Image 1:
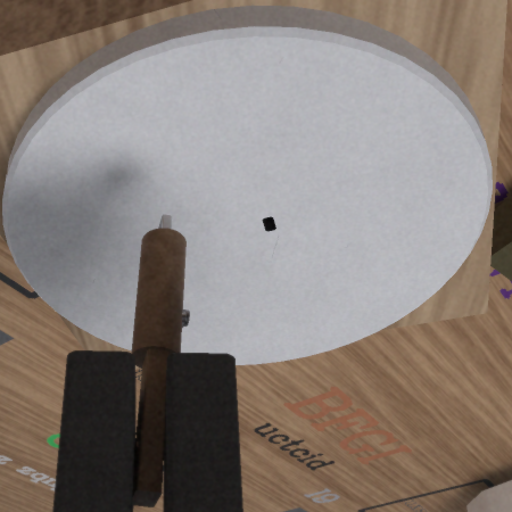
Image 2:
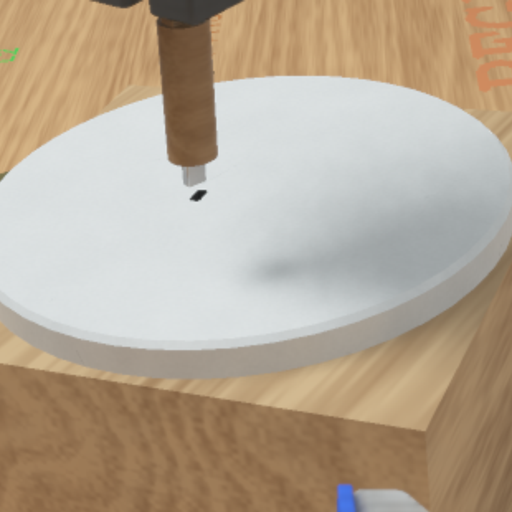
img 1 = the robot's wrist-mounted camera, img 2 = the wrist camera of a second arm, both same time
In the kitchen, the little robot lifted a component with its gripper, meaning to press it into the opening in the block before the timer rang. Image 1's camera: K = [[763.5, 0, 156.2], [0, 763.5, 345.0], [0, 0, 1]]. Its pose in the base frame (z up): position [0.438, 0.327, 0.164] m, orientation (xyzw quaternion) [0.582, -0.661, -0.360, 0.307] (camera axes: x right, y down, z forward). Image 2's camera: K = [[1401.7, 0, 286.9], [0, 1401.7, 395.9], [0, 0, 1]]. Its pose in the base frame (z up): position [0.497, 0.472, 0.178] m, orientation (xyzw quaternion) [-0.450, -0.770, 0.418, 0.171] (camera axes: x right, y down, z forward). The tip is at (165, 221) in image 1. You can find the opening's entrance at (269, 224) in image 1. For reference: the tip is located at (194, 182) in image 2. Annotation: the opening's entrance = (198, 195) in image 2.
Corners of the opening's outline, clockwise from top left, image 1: (261, 218), (273, 216), (276, 229), (265, 231)
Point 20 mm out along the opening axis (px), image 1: (276, 301)
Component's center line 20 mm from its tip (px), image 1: (158, 319)
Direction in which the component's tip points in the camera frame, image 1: [0.06, -0.87, 0.49]
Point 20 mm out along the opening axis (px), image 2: (181, 96)
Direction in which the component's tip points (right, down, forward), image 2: [0.03, 0.82, 0.58]
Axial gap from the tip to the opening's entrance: 17.9 mm
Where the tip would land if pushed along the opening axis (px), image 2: (210, 276)
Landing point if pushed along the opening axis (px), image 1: (166, 149)
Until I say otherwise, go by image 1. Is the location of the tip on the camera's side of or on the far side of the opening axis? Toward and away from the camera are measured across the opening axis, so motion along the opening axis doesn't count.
Camera's side
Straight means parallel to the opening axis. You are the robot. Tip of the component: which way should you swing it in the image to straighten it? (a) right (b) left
b
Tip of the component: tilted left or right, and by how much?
Right by 3°
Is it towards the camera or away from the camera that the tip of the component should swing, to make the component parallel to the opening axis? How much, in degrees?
4° away
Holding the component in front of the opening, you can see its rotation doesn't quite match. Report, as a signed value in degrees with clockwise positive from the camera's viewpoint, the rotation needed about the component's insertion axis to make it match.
-28 degrees
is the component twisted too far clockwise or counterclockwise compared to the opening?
clockwise
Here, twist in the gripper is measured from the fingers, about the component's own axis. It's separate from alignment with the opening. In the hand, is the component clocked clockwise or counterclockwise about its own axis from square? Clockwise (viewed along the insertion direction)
Clockwise
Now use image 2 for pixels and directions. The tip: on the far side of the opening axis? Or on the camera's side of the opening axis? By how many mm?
29.4 mm to the camera's side
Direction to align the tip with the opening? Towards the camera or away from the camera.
Away
